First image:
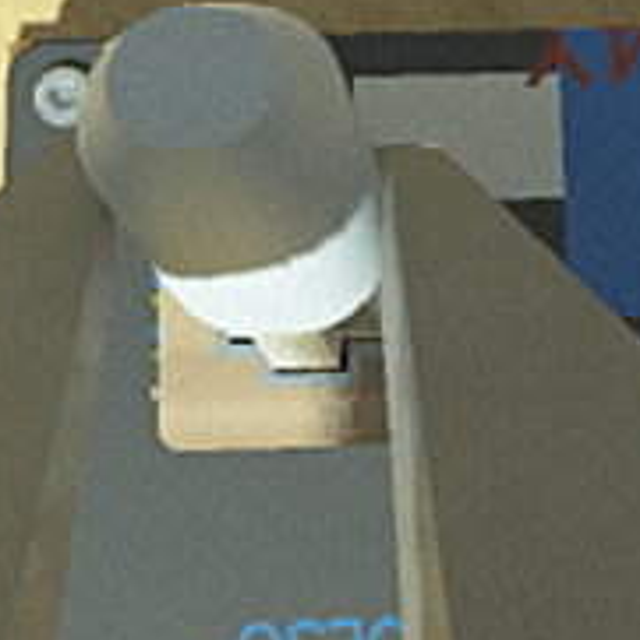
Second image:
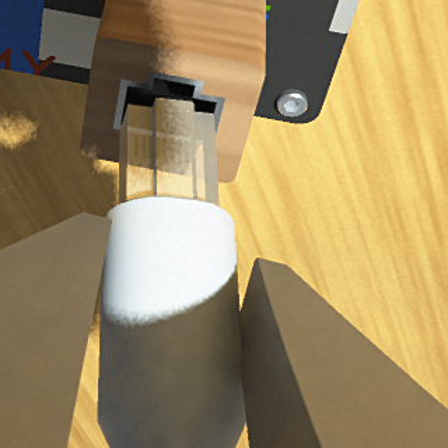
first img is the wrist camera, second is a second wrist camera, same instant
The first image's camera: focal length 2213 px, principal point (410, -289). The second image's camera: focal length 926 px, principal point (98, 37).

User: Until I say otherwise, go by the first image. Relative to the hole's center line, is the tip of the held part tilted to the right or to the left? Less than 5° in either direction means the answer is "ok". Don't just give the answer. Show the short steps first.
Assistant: Tip at (310, 293)
30 mm back along its center line: (237, 162)
If it were straight, that would be at (307, 275)
The difference has a component of 72.0 px to the left
At about 16.05 px/mm, that's 72.0 / 16.05 = 4.5 mm
Its back end leans asin(4.5 / 30) = 9° that way, so its tip points to the right
Answer: Right
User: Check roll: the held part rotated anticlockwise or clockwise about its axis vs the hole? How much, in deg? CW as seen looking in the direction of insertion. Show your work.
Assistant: Across its tip, its midline runs from (234, 293) to (387, 293)
Matched to the hole, that would run from (234, 297) to (387, 289)
So it's rolled about 3° clockwise
Answer: 3° clockwise
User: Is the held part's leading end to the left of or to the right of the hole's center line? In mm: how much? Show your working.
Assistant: Tip at (310, 293), hole at (309, 293)
Gap along the axis ≈ 1.7 mm
Pushed straight in, it lands at (310, 294)
Its miss has a component of 1.0 px to the right
Scale that way ≈ 13.27 px/mm
Offset = 1.0 / 13.27 = 0.1 mm
Answer: 0.1 mm right
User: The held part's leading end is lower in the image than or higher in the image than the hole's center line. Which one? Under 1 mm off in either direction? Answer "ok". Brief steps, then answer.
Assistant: Tip at (310, 293), hole at (309, 293)
Gap along the axis ≈ 1.7 mm
Pushed straight in, it lands at (310, 294)
Its miss has a component of 0.6 px toward the bottom of the picture
Scale that way ≈ 13.63 px/mm
Offset = 0.6 / 13.63 = 0.0 mm
Answer: ok
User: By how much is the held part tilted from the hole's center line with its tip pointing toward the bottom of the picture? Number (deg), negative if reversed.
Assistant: 14
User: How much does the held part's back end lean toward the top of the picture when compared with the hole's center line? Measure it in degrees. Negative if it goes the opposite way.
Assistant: 14
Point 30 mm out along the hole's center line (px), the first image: (306, 275)
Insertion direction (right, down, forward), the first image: [-0.04, 0.29, 0.96]
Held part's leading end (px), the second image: (166, 121)
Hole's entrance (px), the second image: (167, 113)
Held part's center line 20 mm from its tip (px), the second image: (168, 259)
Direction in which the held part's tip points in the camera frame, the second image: [0.03, -0.78, 0.63]
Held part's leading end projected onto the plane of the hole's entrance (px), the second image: (167, 113)
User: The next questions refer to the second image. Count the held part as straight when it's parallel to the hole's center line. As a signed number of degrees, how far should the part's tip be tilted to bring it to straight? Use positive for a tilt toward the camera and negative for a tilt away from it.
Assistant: -14°
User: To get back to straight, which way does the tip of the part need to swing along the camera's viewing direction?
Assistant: Away from the camera
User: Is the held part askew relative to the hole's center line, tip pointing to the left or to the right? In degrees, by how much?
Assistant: 7° left
